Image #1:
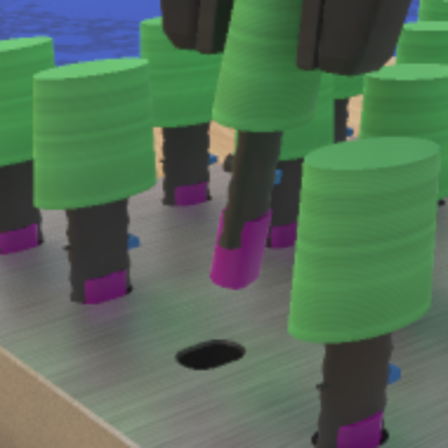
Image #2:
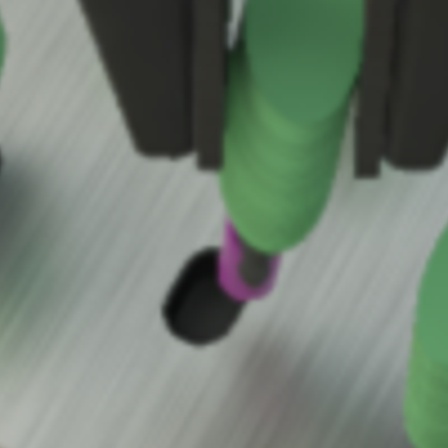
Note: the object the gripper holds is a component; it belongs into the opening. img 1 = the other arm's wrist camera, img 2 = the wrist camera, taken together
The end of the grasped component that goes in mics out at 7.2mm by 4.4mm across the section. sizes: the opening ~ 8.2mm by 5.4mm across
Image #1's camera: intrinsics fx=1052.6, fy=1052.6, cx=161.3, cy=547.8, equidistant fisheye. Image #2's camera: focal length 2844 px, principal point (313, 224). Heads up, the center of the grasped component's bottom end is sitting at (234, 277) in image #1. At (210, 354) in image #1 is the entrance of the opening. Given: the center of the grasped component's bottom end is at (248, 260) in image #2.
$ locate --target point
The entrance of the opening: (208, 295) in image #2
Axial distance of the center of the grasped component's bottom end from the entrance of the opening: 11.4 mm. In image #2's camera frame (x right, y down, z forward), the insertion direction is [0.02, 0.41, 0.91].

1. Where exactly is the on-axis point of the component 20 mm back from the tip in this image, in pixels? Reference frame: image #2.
(278, 133)
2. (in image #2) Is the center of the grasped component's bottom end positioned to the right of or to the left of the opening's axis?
right
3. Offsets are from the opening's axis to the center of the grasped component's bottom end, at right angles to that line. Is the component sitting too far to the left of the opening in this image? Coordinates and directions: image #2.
No
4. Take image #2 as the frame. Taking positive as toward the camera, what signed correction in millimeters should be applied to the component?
-2 mm
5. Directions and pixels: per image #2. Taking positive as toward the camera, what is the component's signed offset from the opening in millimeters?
+2 mm
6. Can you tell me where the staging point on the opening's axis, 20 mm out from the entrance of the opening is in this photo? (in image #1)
(212, 195)
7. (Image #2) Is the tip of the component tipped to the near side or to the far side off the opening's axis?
near side
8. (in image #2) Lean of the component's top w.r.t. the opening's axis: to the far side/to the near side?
far side
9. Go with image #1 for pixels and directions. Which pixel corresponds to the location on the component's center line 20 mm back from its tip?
(266, 106)
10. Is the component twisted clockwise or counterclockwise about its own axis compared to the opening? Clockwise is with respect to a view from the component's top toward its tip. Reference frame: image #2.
counterclockwise
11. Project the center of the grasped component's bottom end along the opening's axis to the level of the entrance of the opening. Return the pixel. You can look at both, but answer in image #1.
(232, 367)
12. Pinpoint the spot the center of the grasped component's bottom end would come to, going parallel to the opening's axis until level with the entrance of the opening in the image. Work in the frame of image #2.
(254, 317)
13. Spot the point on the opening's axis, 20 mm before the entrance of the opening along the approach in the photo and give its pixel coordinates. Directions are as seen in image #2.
(194, 190)
